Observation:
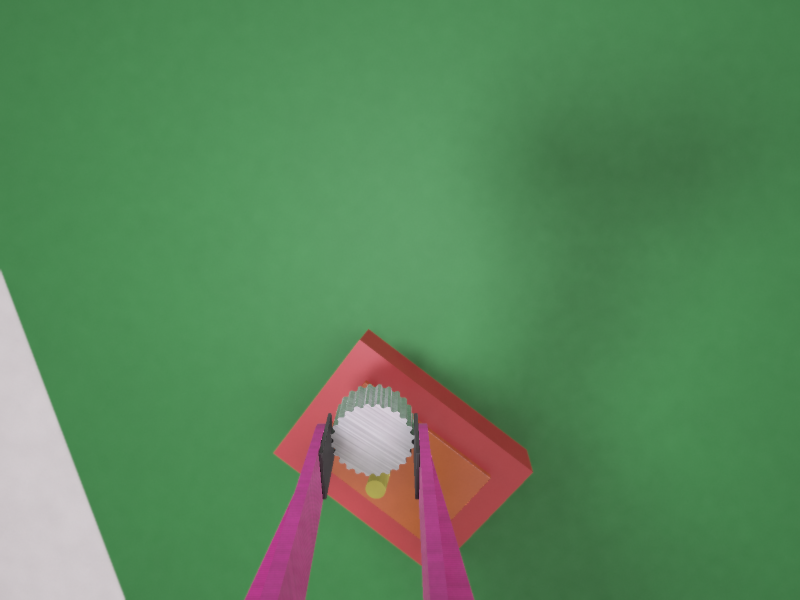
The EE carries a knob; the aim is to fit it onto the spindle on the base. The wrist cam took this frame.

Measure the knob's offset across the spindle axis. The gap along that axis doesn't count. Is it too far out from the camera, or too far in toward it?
Too far in toward the camera, 32.9 mm.
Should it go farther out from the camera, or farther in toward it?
Farther out from the camera, 32.9 mm.
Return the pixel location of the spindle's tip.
[375, 489]
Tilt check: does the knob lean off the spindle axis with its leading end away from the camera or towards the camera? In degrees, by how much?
4° towards
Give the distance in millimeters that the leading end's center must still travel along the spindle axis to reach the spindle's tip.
5.5 mm
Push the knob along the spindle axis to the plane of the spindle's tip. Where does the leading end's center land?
[377, 412]
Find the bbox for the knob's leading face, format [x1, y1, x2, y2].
[338, 386, 410, 449]
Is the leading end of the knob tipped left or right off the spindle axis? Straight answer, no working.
Left
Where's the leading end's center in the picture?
[374, 418]
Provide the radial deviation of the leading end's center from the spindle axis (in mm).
34.3
